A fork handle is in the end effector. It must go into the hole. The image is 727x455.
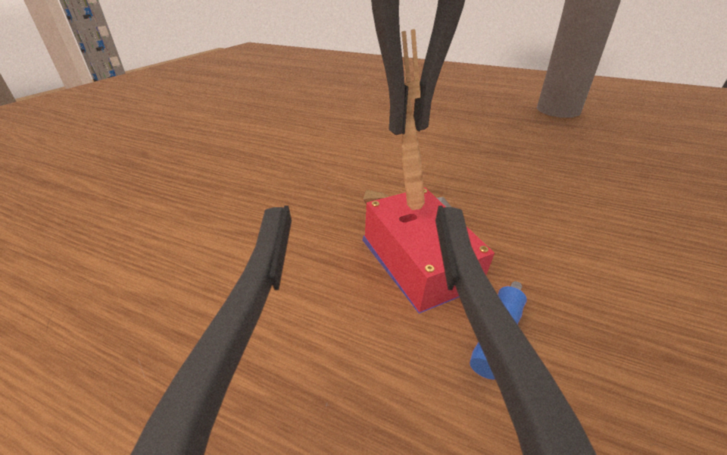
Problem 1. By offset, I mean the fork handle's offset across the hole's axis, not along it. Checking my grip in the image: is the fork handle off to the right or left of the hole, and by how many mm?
Right, 5 mm
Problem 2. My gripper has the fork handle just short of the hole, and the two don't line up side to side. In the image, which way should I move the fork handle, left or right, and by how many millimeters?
Left, 5 mm
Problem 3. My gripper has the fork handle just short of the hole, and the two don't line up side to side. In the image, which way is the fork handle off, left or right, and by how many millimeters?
Right, 5 mm
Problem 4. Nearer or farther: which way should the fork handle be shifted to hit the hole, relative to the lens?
Farther
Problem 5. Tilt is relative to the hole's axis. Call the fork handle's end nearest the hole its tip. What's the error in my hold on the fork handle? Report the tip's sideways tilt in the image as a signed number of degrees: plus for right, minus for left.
13°
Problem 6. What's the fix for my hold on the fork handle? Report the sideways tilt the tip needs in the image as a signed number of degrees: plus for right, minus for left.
-13°
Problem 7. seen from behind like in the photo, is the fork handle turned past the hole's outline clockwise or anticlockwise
clockwise
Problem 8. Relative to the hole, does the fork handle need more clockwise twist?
No.
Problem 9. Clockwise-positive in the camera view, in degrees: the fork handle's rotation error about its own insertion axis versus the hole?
24°
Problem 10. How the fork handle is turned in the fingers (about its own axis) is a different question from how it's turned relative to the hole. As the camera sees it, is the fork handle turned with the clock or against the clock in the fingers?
with
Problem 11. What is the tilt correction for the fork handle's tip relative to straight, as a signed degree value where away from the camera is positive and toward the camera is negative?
+6°
